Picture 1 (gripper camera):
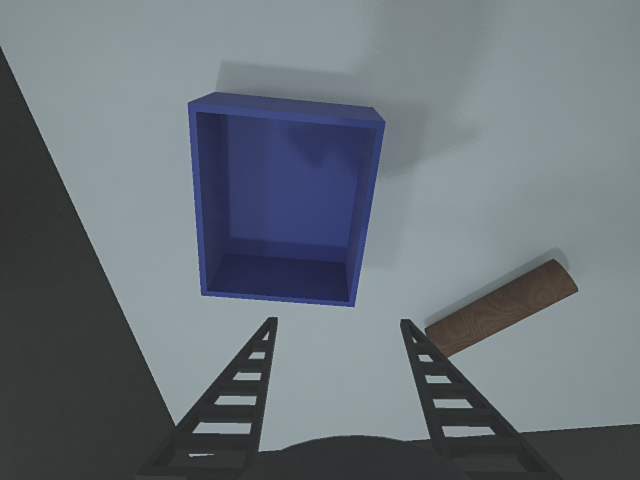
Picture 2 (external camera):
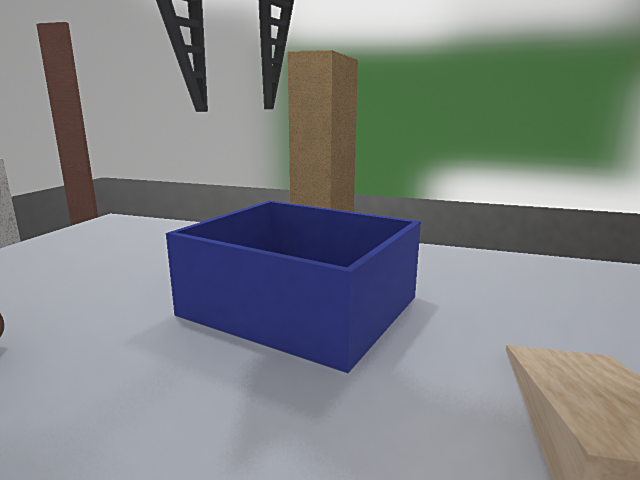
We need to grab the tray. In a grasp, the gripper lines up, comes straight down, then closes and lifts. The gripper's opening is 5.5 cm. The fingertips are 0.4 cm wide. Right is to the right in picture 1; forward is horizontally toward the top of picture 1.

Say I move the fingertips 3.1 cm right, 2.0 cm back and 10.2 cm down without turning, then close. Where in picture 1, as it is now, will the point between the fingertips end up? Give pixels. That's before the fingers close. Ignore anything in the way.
(374, 250)

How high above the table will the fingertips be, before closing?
2.1 cm

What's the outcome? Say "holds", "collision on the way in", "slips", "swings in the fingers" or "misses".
holds
